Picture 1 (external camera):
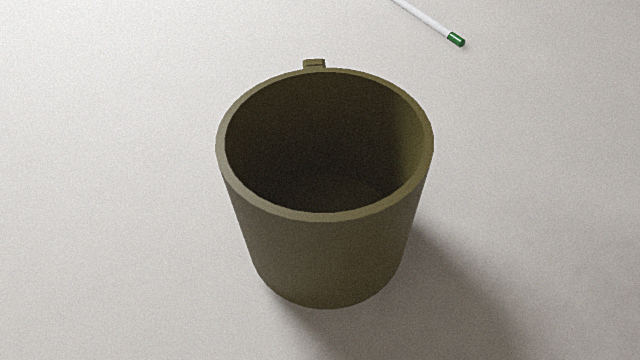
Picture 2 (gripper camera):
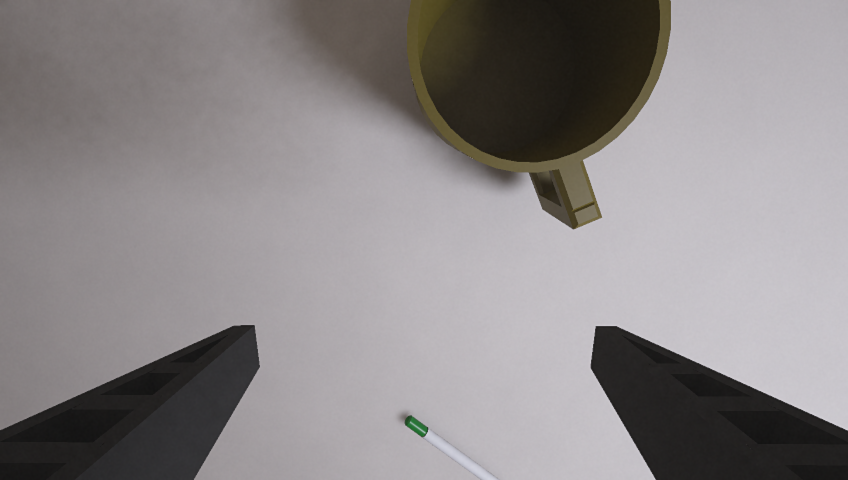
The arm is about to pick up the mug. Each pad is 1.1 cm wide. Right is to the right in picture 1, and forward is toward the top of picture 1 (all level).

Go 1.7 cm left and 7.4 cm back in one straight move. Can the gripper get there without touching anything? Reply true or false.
true
